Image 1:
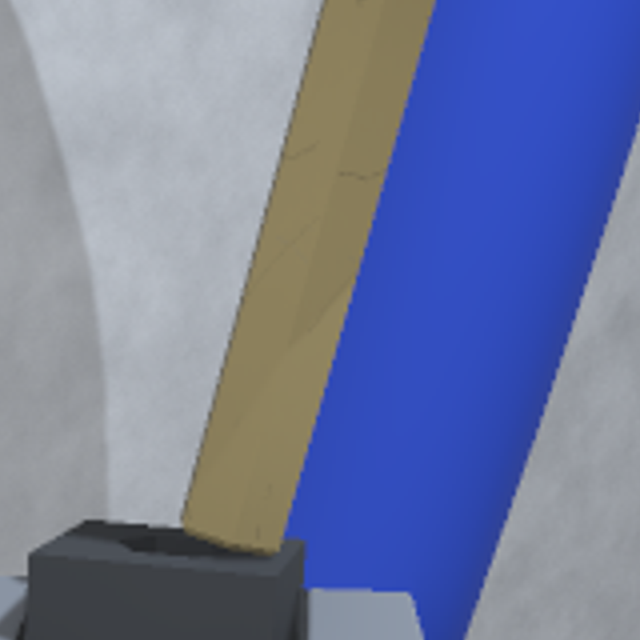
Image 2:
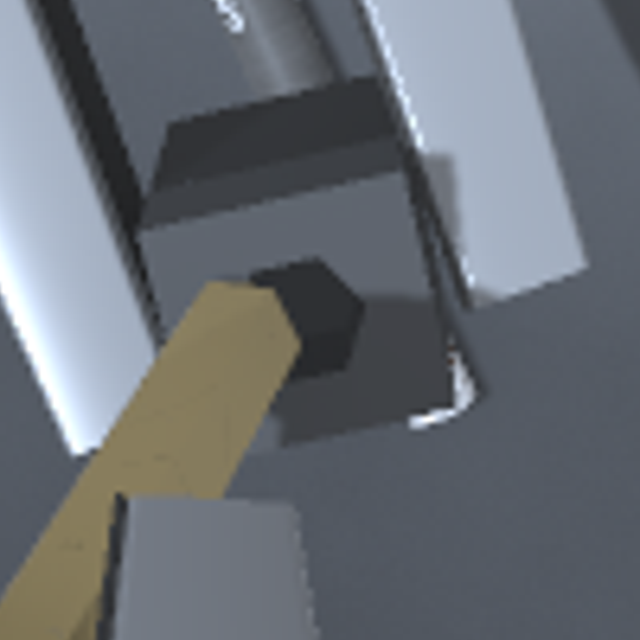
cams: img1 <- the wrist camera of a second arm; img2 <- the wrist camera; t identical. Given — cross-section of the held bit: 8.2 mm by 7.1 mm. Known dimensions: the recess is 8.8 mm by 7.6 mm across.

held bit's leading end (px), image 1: (227, 540)
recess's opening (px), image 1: (175, 546)
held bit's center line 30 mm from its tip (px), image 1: (342, 126)
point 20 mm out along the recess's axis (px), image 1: (191, 265)
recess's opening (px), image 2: (298, 321)
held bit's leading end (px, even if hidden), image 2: (239, 334)
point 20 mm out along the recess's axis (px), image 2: (293, 418)
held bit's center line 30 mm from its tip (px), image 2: (119, 539)
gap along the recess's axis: 0.8 mm
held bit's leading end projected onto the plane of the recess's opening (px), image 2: (239, 330)
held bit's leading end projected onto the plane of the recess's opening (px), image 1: (226, 551)
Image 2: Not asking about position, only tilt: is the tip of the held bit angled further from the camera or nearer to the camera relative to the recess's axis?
nearer
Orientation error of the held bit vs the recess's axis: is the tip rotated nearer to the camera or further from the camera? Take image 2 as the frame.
nearer
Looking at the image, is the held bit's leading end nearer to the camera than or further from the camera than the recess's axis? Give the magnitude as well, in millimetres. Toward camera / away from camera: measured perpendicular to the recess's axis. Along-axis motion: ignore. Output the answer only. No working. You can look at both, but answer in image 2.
further, 1.0 mm
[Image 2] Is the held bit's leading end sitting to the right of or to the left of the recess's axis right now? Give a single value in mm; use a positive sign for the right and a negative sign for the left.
-3.7
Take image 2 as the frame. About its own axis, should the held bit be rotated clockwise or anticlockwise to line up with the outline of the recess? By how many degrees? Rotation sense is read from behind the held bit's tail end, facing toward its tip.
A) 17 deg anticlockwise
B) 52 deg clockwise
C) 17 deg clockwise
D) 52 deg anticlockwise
A
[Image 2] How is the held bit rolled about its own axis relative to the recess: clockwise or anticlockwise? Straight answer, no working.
clockwise
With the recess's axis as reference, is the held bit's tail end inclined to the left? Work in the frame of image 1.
no
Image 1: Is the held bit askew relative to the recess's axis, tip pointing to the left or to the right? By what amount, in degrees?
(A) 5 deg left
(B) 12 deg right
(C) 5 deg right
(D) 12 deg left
D
